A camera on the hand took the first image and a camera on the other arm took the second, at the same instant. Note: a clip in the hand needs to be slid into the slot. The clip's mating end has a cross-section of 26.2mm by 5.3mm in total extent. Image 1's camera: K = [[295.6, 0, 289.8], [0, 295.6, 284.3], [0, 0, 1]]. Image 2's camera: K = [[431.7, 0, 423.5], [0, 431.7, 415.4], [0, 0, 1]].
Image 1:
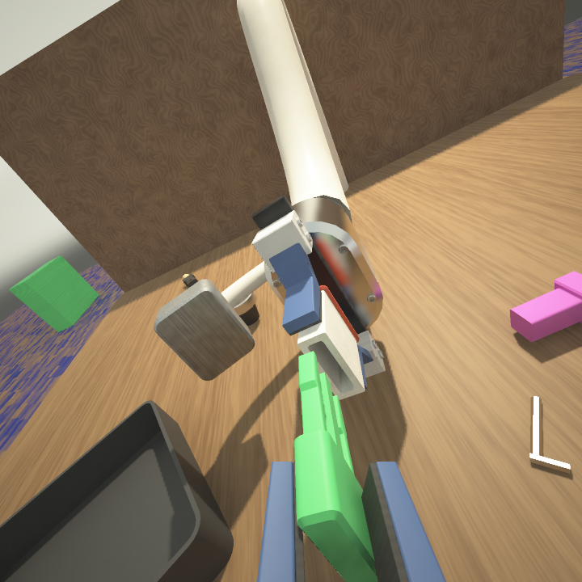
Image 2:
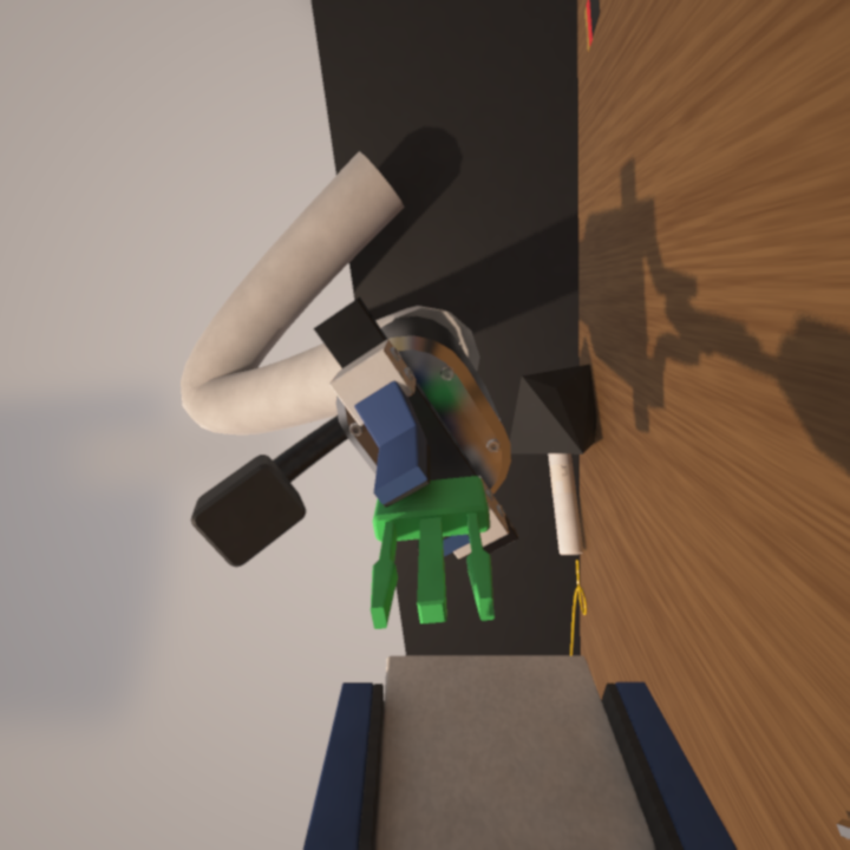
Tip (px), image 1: x=319, y=379
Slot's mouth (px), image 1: x=332, y=368
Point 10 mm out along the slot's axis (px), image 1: x=333, y=389
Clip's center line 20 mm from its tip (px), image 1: x=327, y=433
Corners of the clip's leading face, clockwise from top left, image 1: x=298, y=356, x=313, y=350, x=339, y=400, x=325, y=404
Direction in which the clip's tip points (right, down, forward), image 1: [-0.02, -0.45, 0.89]
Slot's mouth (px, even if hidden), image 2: x=484, y=678
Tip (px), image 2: x=432, y=613
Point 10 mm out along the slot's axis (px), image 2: x=476, y=626
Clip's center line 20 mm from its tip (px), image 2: x=431, y=548
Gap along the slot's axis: 12 mm
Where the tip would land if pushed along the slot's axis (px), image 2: x=434, y=675
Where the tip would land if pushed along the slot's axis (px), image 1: x=319, y=354

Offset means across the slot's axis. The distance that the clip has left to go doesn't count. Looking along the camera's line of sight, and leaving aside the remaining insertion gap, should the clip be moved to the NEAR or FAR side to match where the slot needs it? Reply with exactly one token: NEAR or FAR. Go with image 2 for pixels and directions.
FAR

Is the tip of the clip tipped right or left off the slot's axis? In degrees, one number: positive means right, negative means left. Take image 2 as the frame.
-1

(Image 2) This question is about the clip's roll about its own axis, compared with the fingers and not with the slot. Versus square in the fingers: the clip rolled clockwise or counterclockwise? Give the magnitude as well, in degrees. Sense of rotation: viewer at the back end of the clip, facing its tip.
26° counterclockwise

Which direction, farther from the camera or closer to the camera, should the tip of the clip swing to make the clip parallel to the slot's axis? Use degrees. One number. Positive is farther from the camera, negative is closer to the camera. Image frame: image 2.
6

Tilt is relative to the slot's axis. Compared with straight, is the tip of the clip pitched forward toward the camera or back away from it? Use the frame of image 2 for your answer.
The tip is pitched forward toward the camera.

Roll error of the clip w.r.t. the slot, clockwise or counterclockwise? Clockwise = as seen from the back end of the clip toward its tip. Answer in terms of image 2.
Clockwise
